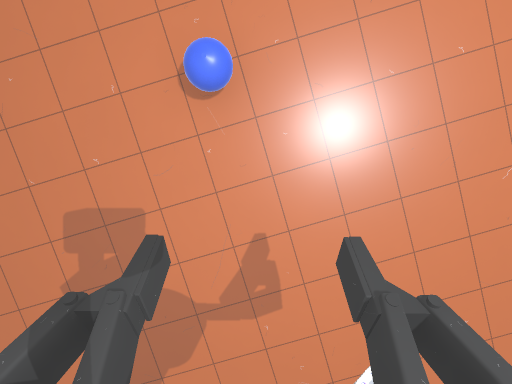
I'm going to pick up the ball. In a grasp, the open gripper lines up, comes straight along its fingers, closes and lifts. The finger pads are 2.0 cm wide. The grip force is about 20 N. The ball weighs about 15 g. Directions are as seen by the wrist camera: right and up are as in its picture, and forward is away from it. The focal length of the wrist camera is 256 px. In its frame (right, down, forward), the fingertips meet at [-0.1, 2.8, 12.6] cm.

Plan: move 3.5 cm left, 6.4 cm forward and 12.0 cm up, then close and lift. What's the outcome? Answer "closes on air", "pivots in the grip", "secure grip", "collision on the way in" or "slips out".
secure grip

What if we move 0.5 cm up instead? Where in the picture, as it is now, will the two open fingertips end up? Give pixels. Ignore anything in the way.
[167, 238] and [339, 239]

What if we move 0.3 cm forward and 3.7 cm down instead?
[169, 322] and [337, 323]

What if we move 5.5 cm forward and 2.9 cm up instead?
[194, 190] and [313, 191]

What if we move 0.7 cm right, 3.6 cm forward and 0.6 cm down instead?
[199, 246] and [332, 247]
